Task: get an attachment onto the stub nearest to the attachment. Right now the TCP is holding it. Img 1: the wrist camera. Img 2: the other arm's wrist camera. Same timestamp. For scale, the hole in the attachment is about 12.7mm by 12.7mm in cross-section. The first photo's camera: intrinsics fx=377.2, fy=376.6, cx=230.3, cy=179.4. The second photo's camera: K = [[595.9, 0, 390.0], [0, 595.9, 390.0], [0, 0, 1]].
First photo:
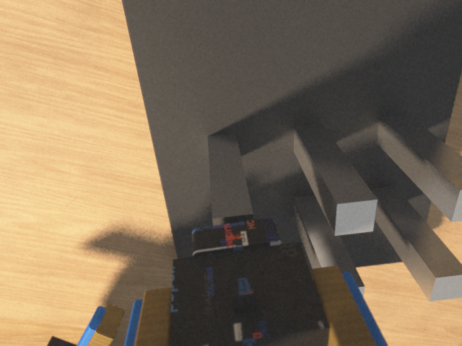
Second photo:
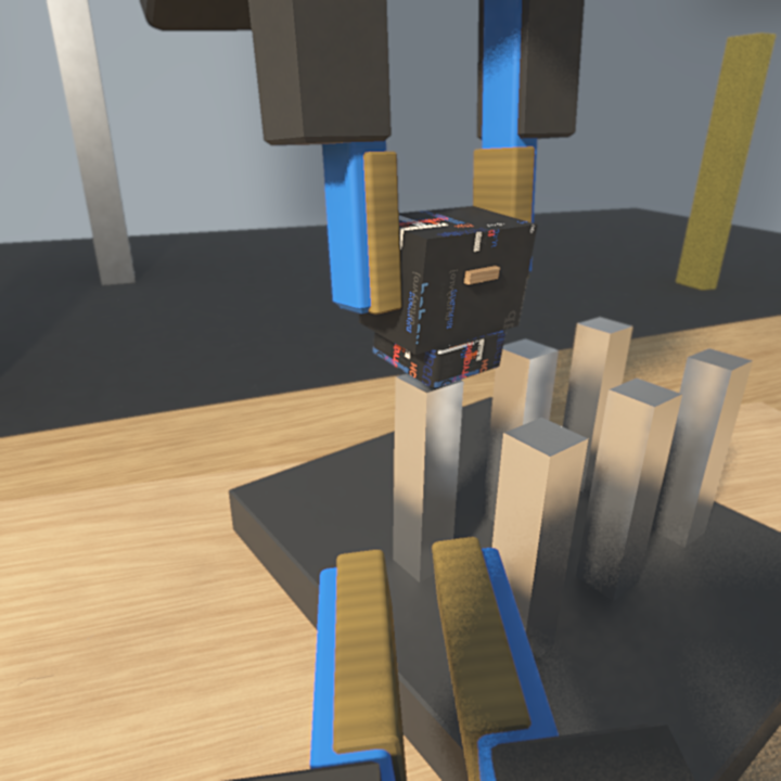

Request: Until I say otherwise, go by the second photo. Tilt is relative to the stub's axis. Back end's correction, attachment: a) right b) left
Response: b
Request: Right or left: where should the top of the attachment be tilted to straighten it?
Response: left
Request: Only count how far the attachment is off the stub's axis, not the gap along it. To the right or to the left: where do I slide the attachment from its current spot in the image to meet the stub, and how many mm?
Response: To the left, 1 mm
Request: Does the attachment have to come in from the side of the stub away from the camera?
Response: No
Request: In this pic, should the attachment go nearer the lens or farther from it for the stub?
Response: Farther
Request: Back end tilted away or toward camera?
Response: toward
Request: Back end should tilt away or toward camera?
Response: away
